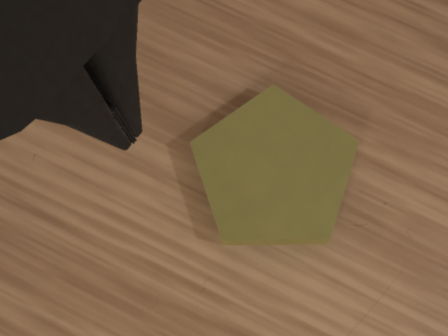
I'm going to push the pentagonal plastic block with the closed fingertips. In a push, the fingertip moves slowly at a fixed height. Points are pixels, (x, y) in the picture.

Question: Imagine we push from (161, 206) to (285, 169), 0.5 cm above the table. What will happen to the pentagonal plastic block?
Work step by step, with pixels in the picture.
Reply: In the picture, it goes mostly right.
The center of mass is at (274, 172).
The push's line passes through the center of mass.
Pushing right, through the center of mass, slides it with almost no turn.
Answer: It slides along with almost no turn.
